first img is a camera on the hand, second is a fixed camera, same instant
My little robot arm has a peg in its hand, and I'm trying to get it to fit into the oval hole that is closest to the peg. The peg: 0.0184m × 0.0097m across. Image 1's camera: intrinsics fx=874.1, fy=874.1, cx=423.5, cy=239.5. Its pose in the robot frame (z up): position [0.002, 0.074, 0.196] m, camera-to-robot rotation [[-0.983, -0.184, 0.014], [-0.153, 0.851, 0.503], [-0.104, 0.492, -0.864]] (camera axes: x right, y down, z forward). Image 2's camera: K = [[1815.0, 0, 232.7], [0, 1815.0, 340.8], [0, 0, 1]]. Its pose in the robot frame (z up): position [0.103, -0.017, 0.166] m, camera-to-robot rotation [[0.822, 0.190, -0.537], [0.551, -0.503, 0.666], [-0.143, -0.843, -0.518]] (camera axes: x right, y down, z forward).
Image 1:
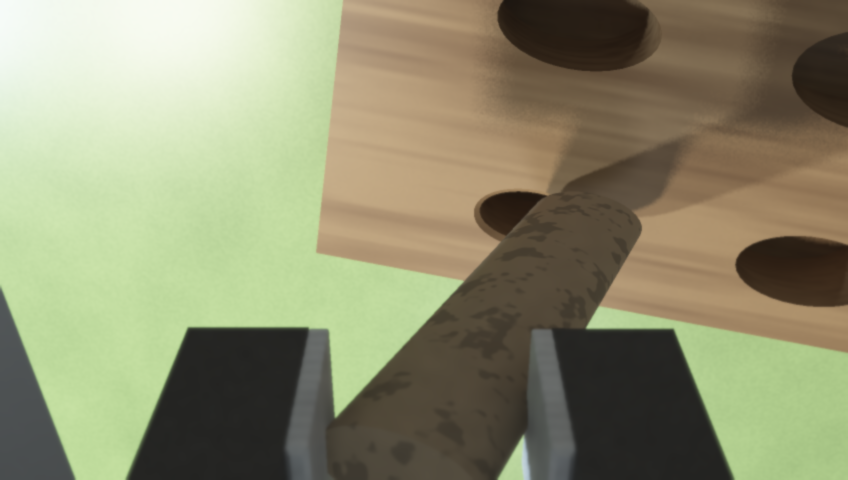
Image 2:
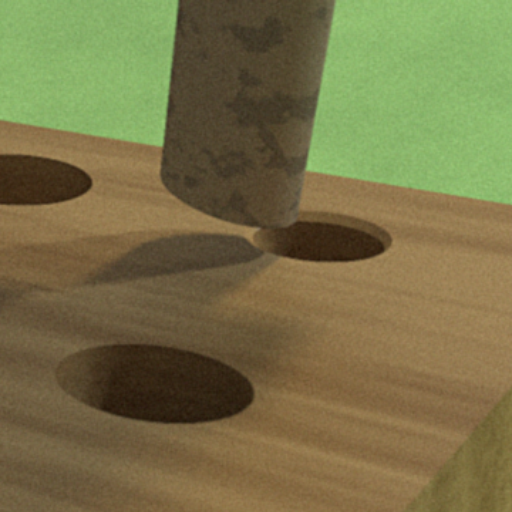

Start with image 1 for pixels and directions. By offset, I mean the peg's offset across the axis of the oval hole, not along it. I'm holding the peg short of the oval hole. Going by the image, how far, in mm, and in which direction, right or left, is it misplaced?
9.6 mm, right
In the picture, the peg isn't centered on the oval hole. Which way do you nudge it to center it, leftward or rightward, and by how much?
Leftward, 9.6 mm
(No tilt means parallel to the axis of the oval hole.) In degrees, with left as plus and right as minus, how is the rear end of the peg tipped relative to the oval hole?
+17.7°
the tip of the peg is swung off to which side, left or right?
right
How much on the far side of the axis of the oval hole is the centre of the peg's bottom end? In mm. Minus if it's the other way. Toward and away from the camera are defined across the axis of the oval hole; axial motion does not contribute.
-3.3
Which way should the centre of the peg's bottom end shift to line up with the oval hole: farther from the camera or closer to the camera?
Farther
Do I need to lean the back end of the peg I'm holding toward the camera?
No.
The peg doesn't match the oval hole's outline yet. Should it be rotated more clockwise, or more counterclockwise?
It should be rotated more clockwise.
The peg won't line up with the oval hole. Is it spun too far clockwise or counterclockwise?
It's spun 8.9° too far counterclockwise.
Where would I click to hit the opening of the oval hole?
(531, 220)
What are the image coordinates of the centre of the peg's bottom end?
(587, 220)
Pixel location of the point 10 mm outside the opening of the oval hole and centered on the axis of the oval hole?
(531, 248)
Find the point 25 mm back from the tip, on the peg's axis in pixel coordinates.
(541, 279)
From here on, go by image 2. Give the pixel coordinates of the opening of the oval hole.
(316, 236)
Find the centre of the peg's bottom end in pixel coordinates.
(228, 194)
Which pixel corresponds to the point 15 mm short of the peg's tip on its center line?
(242, 97)
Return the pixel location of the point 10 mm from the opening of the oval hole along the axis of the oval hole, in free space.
(306, 164)
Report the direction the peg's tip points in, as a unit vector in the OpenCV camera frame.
[-0.11, 0.71, 0.70]
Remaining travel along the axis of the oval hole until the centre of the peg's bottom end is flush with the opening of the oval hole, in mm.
7.5 mm
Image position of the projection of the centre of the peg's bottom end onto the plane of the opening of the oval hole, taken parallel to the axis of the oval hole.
(236, 247)
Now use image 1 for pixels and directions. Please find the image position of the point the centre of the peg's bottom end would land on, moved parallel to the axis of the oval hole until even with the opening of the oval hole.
(584, 200)
